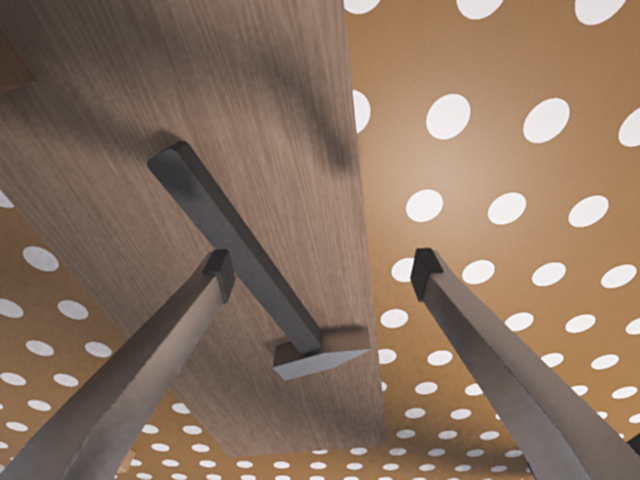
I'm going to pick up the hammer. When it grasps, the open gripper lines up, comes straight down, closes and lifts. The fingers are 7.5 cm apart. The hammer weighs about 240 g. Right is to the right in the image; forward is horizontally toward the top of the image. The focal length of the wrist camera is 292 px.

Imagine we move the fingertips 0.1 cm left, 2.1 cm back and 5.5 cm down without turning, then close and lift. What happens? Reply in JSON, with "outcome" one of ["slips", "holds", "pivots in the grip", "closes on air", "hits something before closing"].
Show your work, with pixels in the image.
Open fingertips: [259, 234] and [381, 233]
Their height above the table: 0.6 cm
Way in: a finger hits the hammer at [248, 253].
Answer: {"outcome": "hits something before closing"}
